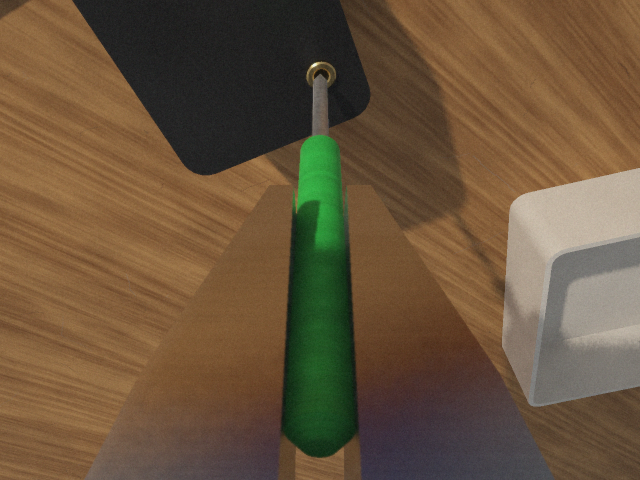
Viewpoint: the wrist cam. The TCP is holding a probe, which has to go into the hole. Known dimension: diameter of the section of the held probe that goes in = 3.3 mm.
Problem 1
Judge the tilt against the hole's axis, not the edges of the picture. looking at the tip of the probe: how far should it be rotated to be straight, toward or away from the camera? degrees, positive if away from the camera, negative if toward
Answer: -2°

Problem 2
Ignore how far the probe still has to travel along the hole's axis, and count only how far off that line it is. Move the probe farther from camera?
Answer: Yes

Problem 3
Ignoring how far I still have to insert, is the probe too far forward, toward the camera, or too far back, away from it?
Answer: It's too far forward.

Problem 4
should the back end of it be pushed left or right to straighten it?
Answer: right

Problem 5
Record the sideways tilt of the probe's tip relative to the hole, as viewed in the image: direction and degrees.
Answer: Right, 6°

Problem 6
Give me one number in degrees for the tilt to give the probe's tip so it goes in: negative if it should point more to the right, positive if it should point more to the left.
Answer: +6°
